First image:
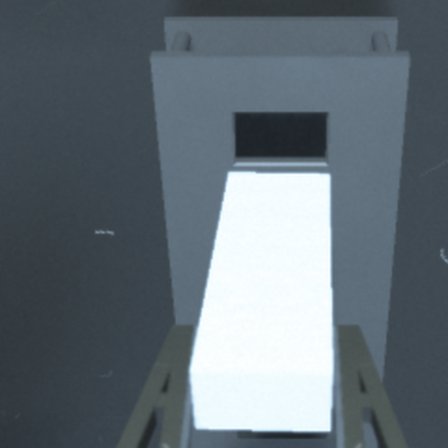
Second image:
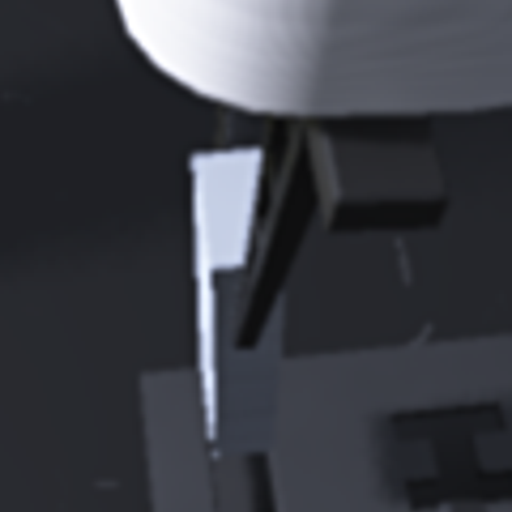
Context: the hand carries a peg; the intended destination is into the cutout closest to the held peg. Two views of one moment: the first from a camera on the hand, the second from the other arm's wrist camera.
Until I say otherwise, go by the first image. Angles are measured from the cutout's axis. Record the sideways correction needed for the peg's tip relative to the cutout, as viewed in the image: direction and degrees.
Left, 2°
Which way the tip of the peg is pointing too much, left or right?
It points too much to the right.
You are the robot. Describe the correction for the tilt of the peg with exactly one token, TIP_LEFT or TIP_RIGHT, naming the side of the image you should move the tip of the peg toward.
TIP_LEFT
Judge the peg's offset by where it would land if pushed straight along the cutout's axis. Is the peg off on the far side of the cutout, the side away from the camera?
No
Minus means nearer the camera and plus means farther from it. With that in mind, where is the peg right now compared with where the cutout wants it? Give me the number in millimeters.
-2 mm
